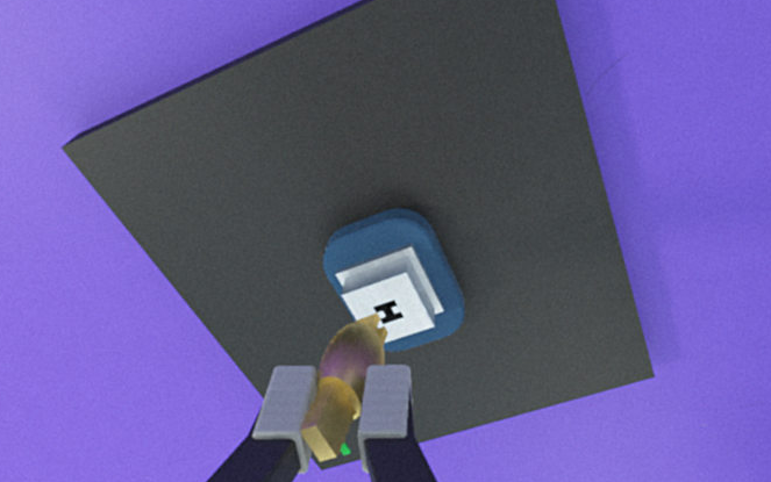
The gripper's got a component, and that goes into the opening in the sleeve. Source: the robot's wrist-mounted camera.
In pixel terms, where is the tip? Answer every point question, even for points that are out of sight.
x=372, y=325
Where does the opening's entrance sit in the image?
x=388, y=312
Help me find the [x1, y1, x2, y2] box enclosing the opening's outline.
[373, 300, 403, 323]
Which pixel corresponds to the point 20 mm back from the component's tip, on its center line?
x=352, y=369
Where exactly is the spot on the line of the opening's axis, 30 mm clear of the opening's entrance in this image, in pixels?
x=380, y=385
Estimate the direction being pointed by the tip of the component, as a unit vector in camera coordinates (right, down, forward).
[0.14, -0.51, 0.85]
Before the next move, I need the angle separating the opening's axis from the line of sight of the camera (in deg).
36
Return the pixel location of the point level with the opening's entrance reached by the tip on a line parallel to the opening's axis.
x=377, y=294
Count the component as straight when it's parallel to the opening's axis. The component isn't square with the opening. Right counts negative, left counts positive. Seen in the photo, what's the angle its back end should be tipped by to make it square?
-9°
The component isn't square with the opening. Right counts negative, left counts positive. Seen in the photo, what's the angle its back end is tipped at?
9°
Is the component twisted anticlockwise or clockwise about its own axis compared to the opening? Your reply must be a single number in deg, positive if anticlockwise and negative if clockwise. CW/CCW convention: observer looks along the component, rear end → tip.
3
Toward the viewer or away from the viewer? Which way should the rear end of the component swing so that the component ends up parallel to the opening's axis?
Away
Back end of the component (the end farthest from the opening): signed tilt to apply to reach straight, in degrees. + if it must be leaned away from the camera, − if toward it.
6°
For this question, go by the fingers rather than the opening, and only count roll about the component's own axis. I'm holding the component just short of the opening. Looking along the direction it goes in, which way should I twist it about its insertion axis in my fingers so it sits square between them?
Clockwise
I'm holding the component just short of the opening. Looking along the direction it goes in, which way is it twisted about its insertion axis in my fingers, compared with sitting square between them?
Counterclockwise
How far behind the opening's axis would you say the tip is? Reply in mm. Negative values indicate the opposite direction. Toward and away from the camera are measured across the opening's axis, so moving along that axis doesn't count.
-5.5
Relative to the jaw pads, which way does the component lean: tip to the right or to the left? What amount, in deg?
8° right
